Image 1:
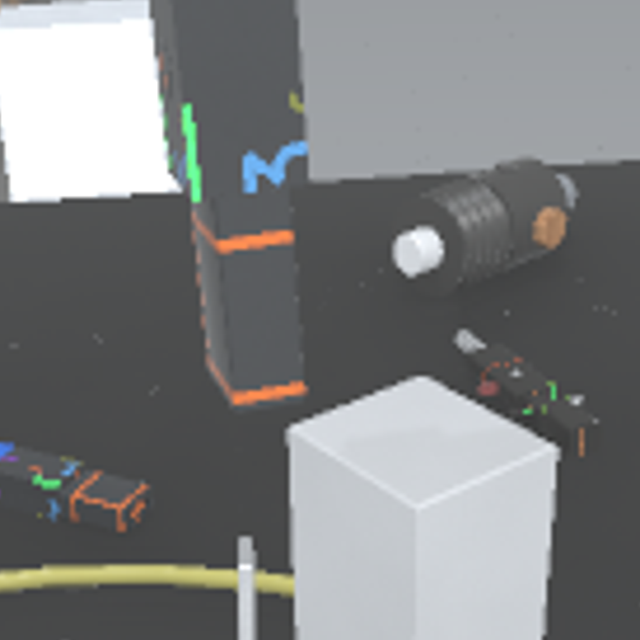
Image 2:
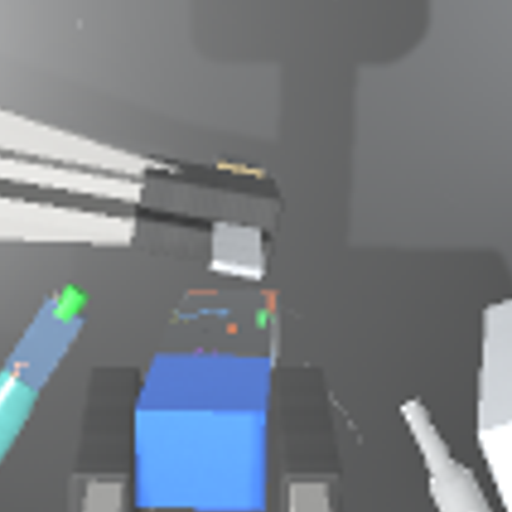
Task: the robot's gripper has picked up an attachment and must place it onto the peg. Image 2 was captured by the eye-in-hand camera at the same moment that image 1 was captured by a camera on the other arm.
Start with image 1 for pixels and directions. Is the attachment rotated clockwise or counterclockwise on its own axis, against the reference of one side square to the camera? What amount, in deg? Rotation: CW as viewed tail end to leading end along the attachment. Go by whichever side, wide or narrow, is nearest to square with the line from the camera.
11 degrees counterclockwise
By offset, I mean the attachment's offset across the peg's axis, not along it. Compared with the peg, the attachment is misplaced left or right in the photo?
Right
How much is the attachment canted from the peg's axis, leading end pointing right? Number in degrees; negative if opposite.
5
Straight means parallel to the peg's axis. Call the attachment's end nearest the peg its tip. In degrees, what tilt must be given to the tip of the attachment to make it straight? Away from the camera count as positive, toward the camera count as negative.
-3°
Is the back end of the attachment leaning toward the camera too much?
Yes
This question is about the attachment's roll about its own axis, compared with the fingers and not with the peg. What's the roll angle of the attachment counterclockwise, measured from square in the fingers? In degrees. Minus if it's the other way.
0
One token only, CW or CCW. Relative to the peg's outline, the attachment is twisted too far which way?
CCW
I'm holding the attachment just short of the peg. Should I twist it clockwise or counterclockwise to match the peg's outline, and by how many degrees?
Clockwise, 12 degrees.
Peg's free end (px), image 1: (245, 550)
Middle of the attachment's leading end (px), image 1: (255, 386)
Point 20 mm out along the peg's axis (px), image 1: (243, 376)
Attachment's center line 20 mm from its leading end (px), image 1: (238, 198)
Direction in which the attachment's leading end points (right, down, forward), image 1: [0.10, 0.90, 0.43]
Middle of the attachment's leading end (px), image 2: (232, 313)
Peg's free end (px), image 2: (236, 270)
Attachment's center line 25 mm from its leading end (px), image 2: (222, 354)
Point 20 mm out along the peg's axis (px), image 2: (235, 308)
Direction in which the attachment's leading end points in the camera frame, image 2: [0.13, -0.14, 0.98]
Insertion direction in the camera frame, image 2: [0.08, -0.23, 0.97]
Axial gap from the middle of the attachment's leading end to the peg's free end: 19.0 mm
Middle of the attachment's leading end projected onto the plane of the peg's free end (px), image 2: (233, 277)
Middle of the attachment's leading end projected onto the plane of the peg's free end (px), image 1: (256, 551)
